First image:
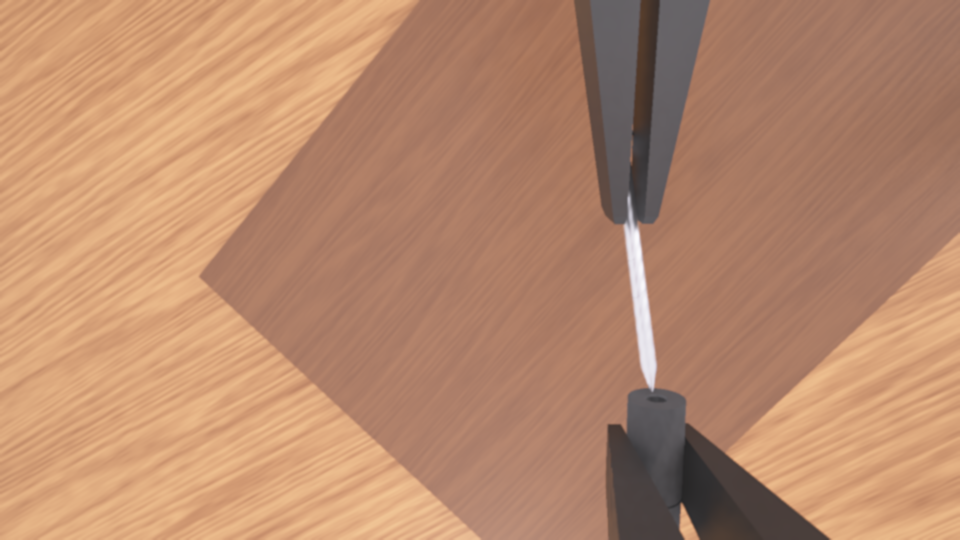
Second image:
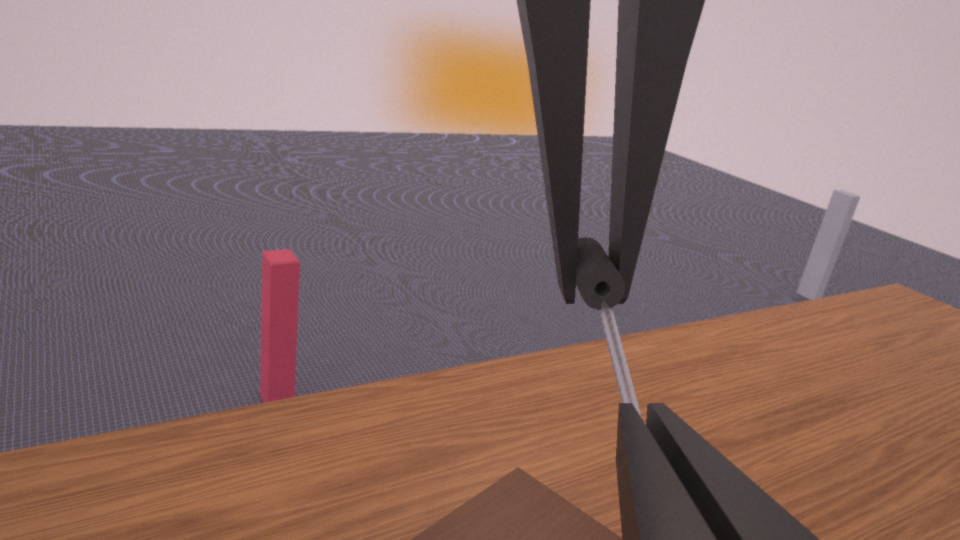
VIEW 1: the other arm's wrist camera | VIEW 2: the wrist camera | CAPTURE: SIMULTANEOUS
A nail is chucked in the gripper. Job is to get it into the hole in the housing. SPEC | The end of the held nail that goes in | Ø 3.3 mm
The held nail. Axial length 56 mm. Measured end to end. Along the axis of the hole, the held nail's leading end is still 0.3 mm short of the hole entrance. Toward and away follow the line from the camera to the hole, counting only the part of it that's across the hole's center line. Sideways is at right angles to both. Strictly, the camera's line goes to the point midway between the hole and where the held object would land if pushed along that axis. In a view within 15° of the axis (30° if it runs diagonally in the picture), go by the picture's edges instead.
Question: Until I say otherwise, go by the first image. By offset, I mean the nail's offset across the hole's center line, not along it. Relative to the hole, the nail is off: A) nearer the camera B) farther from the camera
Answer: B
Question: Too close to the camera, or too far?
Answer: Too far.
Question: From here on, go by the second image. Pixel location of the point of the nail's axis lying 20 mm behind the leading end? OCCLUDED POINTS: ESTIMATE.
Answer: (619, 363)
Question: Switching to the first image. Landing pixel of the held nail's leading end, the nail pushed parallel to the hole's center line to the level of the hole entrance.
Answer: (651, 392)
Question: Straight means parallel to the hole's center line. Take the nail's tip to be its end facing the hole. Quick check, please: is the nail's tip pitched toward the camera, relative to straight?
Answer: Yes
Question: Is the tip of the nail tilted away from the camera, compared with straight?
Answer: No
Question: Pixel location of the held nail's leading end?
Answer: (651, 391)
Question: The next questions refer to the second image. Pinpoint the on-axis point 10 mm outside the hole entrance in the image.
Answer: (610, 304)
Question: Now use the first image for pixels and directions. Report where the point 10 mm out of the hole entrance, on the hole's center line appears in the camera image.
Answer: (658, 349)
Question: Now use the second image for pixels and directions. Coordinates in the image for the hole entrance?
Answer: (602, 289)
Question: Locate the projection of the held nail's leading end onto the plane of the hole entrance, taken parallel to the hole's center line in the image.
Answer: (603, 300)
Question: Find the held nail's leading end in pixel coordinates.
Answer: (603, 300)
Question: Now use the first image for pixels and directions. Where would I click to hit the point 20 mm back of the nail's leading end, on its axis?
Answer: (639, 294)
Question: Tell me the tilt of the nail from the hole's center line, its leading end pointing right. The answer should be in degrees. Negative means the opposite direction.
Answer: 9
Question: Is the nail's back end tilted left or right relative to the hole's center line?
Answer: Left
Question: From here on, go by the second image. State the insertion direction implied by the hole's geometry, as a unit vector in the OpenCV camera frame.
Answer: [-0.01, -0.32, 0.95]
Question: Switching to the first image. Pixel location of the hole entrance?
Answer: (656, 398)
